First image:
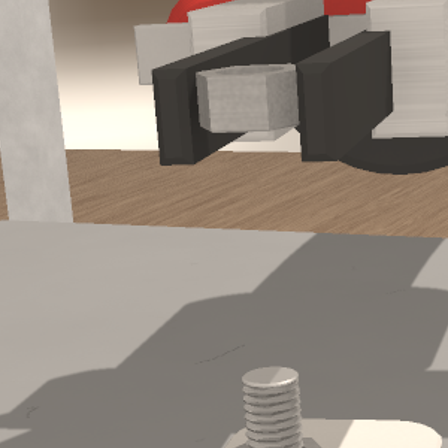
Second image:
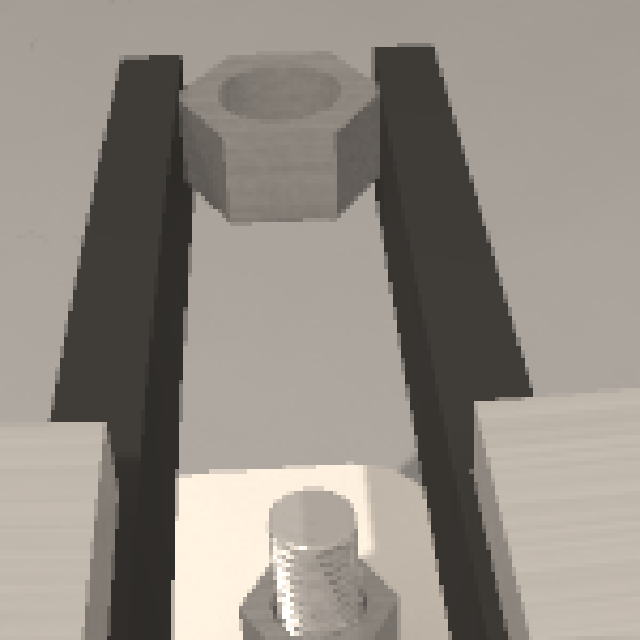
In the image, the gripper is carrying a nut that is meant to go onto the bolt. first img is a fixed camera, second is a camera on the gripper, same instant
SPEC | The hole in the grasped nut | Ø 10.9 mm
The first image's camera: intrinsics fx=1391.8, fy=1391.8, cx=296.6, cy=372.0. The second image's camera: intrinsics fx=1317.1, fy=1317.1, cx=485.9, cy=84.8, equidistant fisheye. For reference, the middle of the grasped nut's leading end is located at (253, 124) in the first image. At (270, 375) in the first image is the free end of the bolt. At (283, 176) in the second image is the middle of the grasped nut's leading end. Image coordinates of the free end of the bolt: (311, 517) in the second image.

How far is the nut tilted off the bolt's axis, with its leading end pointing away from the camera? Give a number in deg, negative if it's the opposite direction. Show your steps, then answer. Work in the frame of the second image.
Leading end at (283, 176)
10 mm back along its center line: (278, 76)
If it were straight, that would be at (278, 76)
The difference has a component of 0.0 px closer to the camera
At about 5.02 px/mm, that's 0.0 / 5.02 = 0.0 mm
Its back end leans asin(0.0 / 10) = 0° that way
Answer: 0
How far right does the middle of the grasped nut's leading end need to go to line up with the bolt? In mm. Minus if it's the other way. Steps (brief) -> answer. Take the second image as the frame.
Leading end at (283, 176), bolt at (311, 517)
Gap along the axis ≈ 42.3 mm
Pushed straight on, it lands at (306, 511)
Its miss has a component of 4.9 px left
Scale that way ≈ 9.23 px/mm
Offset = 4.9 / 9.23 = 0.5 mm
Answer: 0.5
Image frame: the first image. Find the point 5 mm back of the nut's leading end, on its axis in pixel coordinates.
(251, 92)
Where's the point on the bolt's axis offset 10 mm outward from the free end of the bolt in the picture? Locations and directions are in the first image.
(266, 318)
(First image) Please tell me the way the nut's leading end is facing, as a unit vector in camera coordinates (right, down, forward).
[0.06, 0.95, 0.31]
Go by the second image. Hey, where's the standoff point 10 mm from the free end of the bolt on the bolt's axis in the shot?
(306, 449)
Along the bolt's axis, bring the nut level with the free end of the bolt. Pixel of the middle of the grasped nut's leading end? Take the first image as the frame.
(271, 376)
